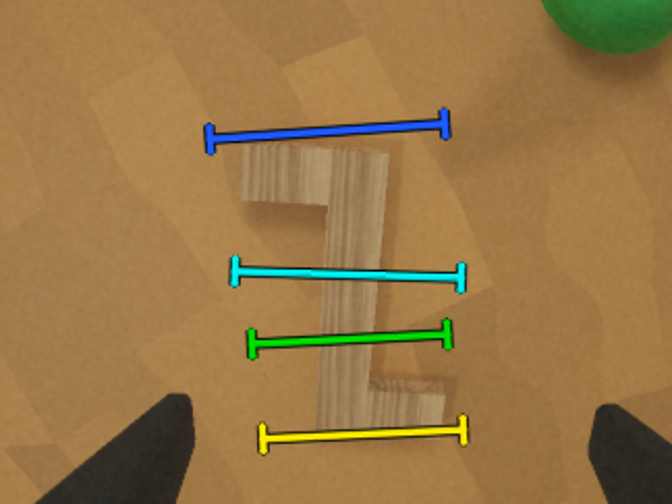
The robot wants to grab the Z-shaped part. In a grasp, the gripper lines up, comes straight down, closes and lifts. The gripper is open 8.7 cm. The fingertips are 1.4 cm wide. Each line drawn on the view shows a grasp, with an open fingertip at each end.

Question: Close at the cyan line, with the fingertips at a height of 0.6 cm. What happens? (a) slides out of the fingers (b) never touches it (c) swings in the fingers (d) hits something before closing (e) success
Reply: e
